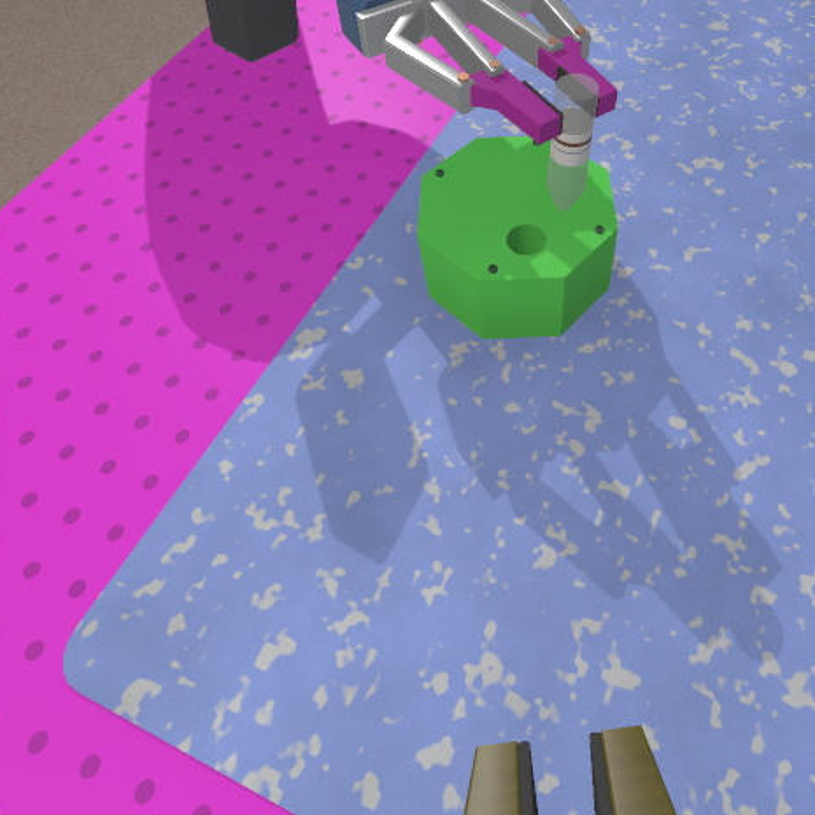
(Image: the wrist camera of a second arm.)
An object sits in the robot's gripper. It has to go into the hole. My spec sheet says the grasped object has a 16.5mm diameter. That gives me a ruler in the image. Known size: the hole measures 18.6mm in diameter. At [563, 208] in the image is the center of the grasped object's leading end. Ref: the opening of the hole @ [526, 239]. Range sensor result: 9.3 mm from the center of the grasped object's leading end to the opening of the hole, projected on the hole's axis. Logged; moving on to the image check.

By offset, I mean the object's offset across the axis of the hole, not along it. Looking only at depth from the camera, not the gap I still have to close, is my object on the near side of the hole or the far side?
It's on the far side.
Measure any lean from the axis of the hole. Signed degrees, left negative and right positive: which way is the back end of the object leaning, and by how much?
+2°
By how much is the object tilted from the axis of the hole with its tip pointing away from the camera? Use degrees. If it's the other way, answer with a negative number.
0
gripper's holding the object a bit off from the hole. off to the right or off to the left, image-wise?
to the right
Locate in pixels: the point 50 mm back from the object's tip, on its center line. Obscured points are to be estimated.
[573, 124]
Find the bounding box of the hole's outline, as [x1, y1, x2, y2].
[506, 224, 546, 255]
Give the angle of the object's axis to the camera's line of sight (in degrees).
43°
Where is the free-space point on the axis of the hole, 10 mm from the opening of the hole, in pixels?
[526, 225]
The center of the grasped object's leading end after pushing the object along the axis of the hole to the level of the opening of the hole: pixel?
[562, 221]
